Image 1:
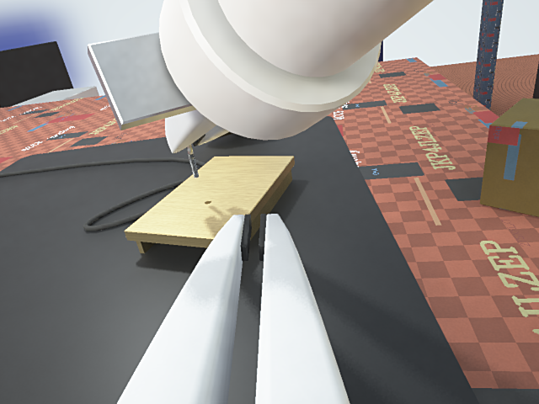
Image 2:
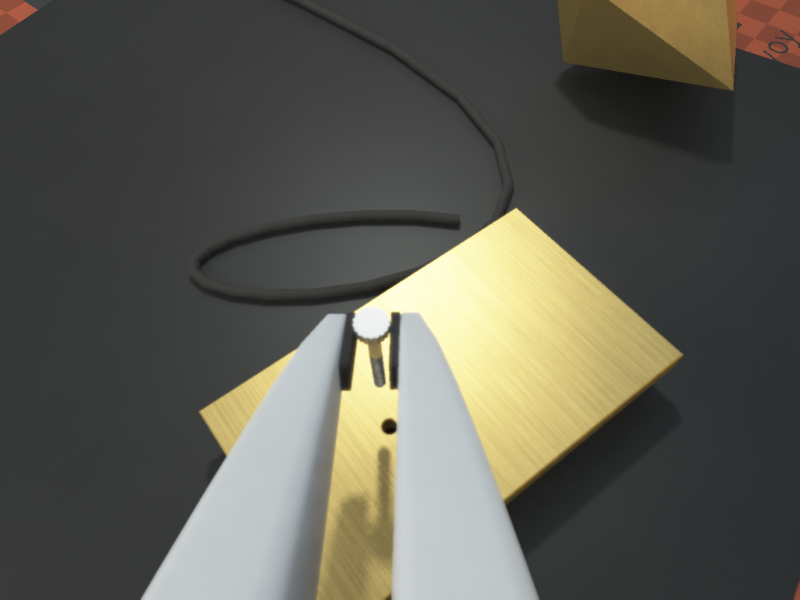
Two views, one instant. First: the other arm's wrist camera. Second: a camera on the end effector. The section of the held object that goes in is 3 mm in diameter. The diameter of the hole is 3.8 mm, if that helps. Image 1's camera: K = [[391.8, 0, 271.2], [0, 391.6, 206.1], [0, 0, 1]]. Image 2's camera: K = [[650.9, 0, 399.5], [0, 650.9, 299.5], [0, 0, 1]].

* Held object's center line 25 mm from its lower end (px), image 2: [371, 326]
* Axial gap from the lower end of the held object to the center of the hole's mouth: 15 mm
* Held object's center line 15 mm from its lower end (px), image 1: [190, 152]
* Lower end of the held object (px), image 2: [379, 382]
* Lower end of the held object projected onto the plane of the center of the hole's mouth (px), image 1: [202, 200]
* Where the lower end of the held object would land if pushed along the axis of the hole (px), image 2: [383, 408]
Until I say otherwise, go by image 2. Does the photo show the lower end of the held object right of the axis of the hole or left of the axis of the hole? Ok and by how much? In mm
Left, 1 mm
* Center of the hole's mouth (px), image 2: [389, 426]
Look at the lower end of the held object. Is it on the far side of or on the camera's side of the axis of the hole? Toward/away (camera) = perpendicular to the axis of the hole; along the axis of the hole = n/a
Far side
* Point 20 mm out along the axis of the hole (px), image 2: [385, 391]
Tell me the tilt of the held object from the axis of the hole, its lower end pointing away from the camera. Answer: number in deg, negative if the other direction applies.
0
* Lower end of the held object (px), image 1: [196, 177]
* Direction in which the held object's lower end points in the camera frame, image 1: [0.14, 0.88, 0.46]
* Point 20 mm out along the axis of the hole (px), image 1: [200, 170]
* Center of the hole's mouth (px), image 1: [208, 202]
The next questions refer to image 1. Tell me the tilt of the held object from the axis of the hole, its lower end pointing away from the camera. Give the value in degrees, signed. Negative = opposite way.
0
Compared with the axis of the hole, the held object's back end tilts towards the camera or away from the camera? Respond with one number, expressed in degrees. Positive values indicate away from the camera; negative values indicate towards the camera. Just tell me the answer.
0
